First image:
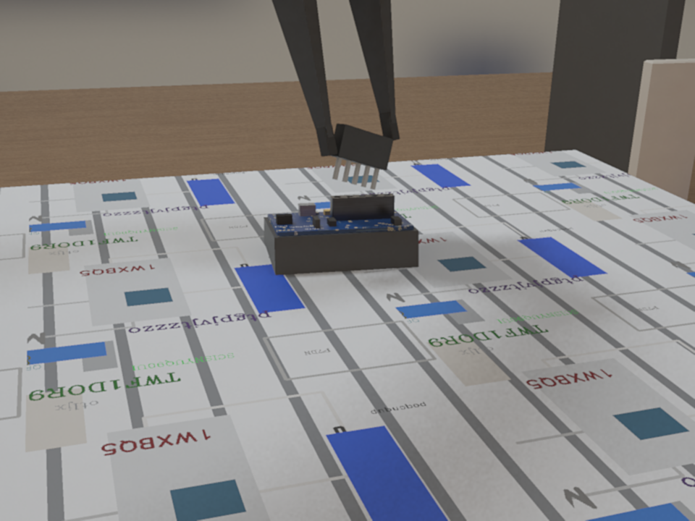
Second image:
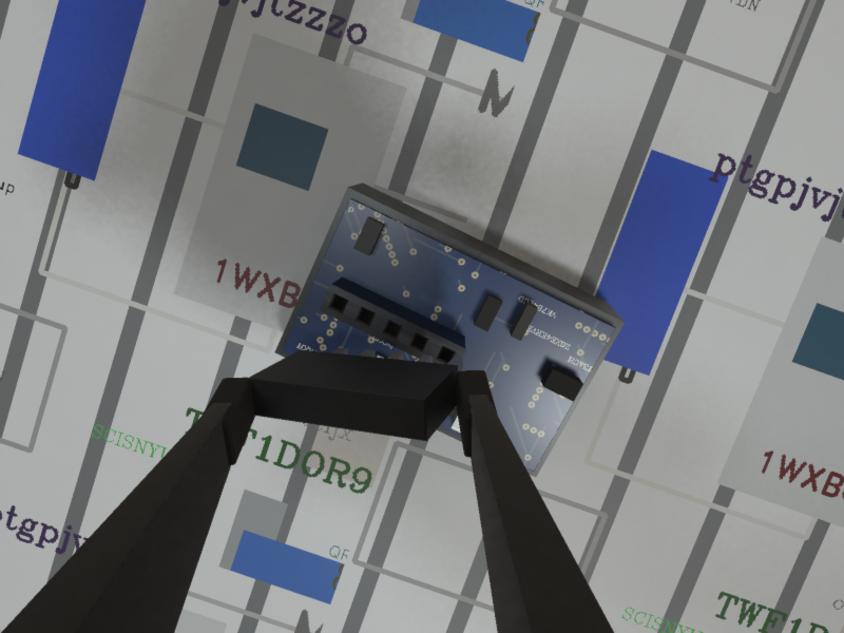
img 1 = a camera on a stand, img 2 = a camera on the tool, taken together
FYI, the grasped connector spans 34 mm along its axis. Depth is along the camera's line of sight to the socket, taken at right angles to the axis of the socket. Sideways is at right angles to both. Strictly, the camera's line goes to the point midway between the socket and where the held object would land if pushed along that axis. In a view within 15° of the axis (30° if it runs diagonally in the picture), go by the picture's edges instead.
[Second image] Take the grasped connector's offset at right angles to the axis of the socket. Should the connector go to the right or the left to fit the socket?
It should go to the left.
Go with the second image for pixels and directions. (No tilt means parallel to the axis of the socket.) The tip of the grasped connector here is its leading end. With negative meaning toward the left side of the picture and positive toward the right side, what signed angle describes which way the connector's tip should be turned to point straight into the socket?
-15.3°
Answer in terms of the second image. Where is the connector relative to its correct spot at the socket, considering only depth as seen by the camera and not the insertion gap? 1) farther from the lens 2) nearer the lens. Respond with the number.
1
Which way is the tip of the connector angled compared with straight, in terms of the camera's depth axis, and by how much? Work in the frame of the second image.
Toward the camera, 10.2°
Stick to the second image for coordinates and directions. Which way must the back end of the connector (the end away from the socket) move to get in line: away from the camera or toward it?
Toward it
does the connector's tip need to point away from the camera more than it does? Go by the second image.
yes
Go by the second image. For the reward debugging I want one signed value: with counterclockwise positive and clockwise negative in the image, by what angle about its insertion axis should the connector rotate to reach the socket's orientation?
-26.9°
